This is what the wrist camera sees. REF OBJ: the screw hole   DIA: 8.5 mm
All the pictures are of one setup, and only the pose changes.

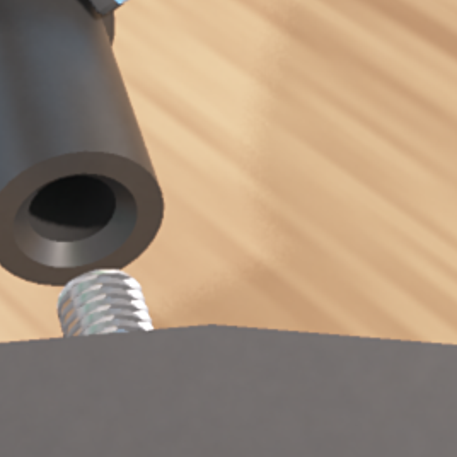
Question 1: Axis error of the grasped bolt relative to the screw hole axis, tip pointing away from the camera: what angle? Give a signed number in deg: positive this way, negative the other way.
0.0
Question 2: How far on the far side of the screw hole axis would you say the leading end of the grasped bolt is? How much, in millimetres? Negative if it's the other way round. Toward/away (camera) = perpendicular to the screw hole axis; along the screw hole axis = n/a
0.0
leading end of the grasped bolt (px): x=98, y=298
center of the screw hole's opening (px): x=75, y=221
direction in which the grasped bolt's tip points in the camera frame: [-0.24, -0.74, 0.63]
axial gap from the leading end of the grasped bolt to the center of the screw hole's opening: 10.1 mm

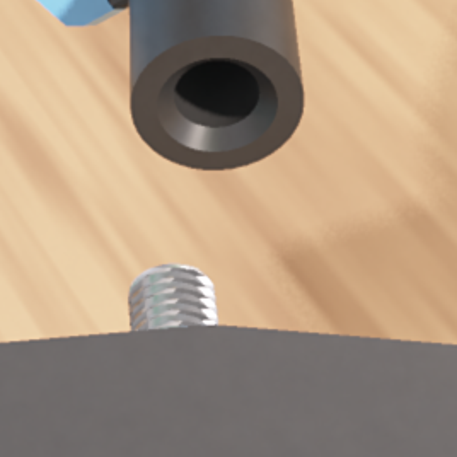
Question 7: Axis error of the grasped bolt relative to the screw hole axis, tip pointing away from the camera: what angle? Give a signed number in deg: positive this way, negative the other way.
0.5
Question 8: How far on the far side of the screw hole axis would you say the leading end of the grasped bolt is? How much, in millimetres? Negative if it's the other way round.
2.6
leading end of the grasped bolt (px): x=170, y=291
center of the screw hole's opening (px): x=217, y=106
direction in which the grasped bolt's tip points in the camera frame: [-0.08, -0.76, 0.64]
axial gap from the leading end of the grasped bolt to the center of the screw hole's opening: 21.8 mm

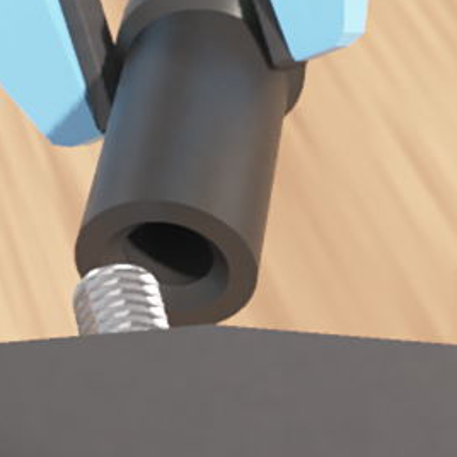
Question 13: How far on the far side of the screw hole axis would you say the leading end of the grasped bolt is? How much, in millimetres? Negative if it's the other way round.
-0.6
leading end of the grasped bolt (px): x=114, y=292
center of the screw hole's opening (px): x=165, y=267
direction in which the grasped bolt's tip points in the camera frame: [-0.21, -0.76, 0.62]
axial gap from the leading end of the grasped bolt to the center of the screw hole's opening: 4.8 mm

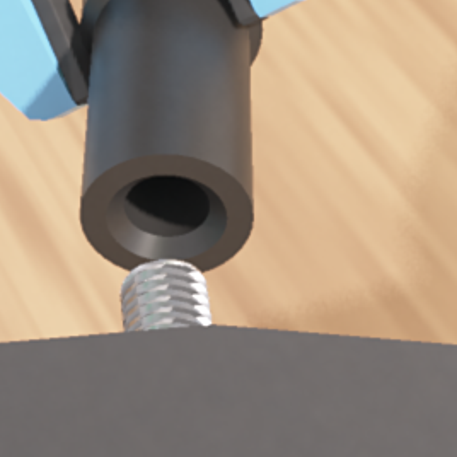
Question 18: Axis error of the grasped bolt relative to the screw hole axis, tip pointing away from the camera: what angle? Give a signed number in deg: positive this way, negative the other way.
0.0
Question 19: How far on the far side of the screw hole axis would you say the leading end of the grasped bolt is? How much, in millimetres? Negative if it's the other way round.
-5.0
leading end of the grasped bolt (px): x=163, y=287
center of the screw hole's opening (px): x=166, y=218
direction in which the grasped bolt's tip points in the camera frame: [-0.10, -0.77, 0.63]
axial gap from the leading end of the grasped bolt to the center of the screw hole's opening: 13.7 mm

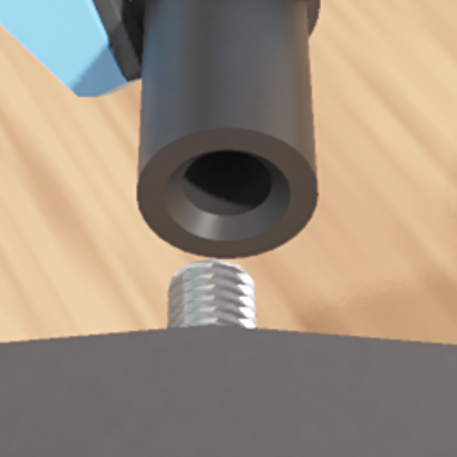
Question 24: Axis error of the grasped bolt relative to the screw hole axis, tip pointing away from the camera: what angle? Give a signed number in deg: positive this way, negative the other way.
0.0
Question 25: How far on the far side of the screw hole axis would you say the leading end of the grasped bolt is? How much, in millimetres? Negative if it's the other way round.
0.6
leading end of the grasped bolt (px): x=211, y=287
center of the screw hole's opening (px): x=227, y=196
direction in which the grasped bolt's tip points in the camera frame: [0.01, -0.77, 0.63]
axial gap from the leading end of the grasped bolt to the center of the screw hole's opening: 10.8 mm

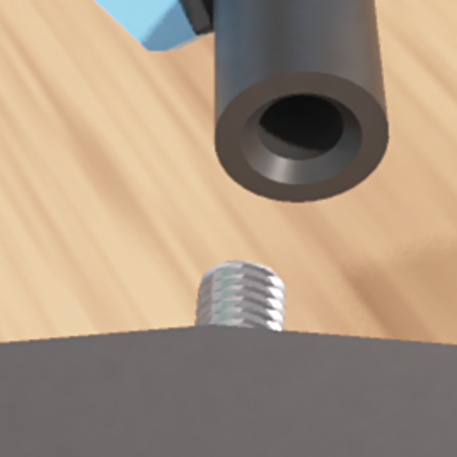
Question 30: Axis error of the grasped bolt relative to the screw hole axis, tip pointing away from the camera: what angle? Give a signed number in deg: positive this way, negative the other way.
0.3
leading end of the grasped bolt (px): x=242, y=288
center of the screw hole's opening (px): x=301, y=140
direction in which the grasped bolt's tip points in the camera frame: [0.08, -0.77, 0.63]
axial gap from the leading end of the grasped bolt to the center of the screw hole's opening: 19.4 mm

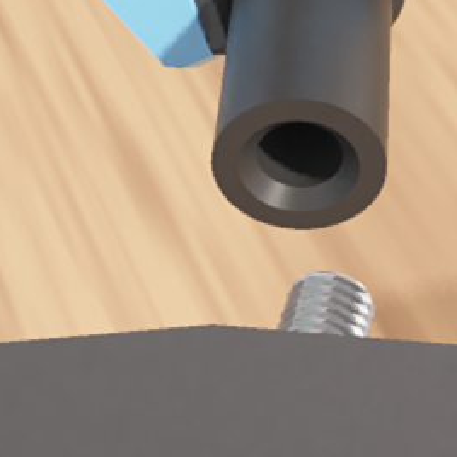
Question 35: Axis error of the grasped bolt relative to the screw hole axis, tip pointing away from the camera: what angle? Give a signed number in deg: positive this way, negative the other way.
0.8
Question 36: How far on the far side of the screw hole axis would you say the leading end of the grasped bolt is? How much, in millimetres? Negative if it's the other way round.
-0.2
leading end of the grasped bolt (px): x=332, y=300
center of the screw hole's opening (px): x=298, y=167
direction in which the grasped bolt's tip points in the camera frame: [0.28, -0.73, 0.62]
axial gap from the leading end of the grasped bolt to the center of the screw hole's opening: 17.3 mm

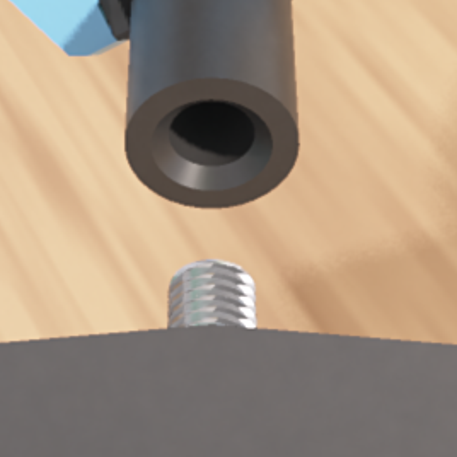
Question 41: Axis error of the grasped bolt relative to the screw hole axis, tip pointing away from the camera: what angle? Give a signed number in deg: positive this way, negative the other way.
0.0
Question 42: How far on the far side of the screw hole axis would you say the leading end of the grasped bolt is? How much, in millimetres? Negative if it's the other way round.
0.0
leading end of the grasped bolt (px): x=211, y=287
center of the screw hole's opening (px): x=211, y=146
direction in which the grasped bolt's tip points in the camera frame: [0.01, -0.77, 0.63]
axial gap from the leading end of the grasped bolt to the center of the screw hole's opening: 18.4 mm
